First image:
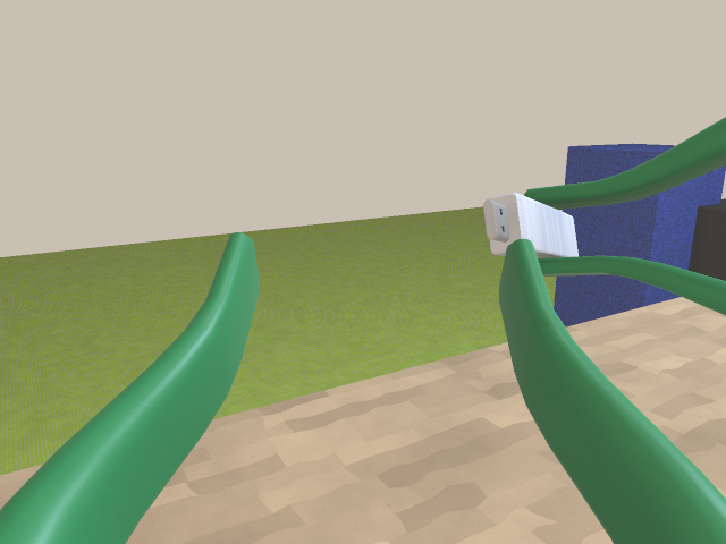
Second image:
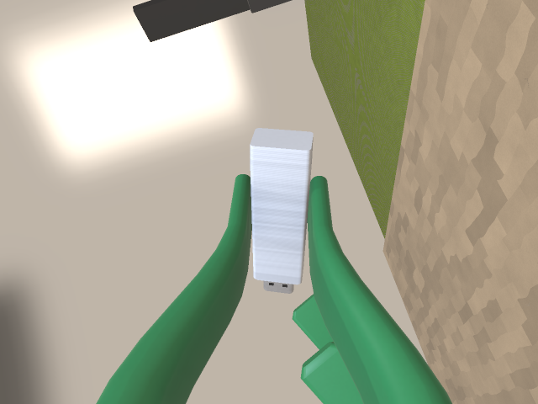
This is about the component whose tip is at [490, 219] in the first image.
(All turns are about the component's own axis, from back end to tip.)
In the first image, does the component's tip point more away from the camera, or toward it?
Toward

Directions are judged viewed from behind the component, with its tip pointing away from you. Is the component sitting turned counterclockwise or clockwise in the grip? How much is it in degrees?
Clockwise, 6°

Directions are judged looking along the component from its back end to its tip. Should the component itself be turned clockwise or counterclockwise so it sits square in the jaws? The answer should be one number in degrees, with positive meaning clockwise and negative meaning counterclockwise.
-6
